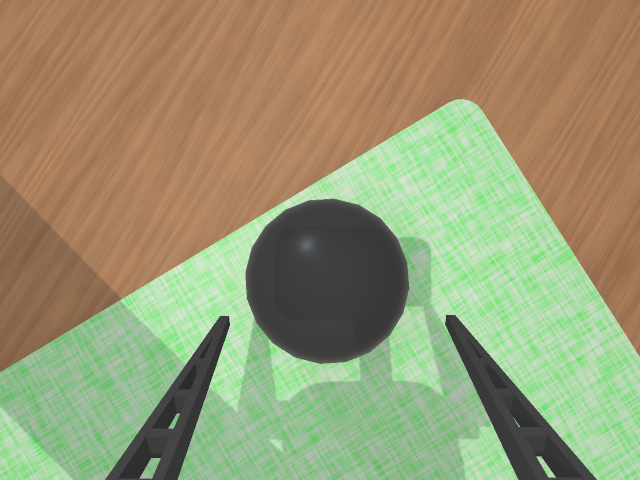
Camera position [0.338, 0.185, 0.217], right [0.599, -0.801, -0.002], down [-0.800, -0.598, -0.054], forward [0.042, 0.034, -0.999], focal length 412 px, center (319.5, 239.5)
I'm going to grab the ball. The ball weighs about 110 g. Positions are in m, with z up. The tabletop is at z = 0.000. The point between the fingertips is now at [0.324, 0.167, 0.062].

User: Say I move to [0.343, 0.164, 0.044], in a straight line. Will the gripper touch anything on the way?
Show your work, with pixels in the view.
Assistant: Path of the gripper's tip: [337, 320] to [367, 282]
Height above the table: 0.062 m to 0.044 m
After 0.014 m, a finger hits the ball at [252, 298].
Answer: Yes.

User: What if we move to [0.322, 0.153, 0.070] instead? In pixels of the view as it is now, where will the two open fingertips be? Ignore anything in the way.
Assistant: [252, 352] and [480, 351]

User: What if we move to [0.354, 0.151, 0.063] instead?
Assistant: [311, 282] and [529, 282]

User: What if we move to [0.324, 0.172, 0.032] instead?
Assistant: [235, 304] and [416, 303]

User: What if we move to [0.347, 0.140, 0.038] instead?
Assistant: [323, 307] and [510, 306]
